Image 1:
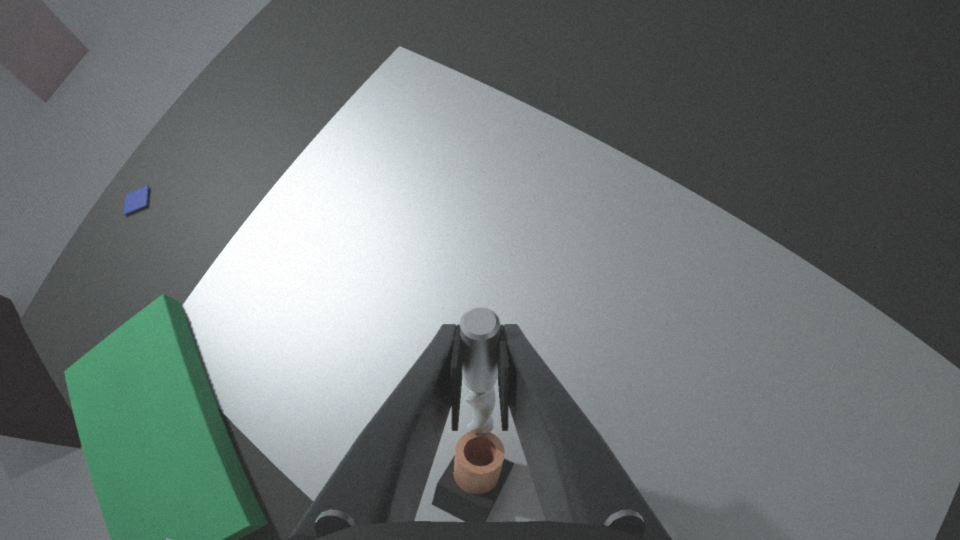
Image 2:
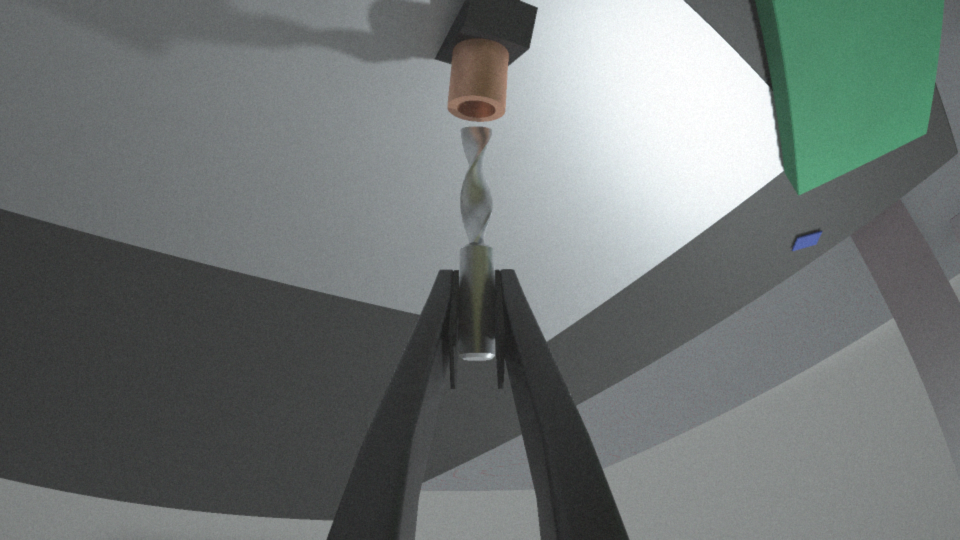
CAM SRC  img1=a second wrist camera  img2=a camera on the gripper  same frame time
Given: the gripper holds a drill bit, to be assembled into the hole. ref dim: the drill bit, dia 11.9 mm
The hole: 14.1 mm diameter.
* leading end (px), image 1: (480, 427)
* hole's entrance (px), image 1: (480, 451)
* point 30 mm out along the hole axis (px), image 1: (485, 418)
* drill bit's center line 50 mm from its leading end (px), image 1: (480, 375)
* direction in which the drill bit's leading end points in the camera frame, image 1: [0.00, 0.62, 0.79]
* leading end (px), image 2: (476, 129)
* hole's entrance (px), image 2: (476, 109)
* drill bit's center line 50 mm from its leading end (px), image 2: (476, 256)
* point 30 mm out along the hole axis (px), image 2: (470, 187)
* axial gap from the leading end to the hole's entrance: 3.8 mm
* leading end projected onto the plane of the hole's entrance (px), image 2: (477, 120)
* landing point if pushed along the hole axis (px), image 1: (479, 431)
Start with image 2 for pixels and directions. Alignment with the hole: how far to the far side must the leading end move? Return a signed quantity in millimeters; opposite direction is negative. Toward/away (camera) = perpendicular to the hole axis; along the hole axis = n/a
-9.8
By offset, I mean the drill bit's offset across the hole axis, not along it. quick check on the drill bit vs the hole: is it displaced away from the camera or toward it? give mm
away from the camera, 9.8 mm
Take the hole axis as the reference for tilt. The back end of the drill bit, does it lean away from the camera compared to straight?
No
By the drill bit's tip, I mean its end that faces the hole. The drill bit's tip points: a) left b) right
a
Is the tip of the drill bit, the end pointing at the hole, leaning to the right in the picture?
No
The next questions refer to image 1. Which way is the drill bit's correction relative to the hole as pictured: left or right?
Right
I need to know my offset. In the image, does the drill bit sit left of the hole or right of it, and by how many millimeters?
Left of it, 1.6 mm
